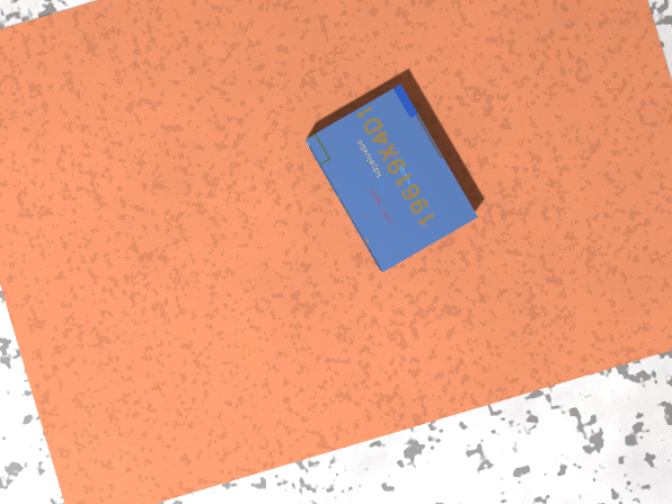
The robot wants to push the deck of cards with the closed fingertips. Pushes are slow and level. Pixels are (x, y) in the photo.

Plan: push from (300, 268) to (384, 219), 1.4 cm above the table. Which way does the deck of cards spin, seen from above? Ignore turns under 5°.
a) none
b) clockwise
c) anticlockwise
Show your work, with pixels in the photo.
In the photo, it goes mostly right.
The center of mass is at (390, 178).
The push's line passes below the center of mass.
Pushing right, below the center of mass, turns it counterclockwise.
Answer: c
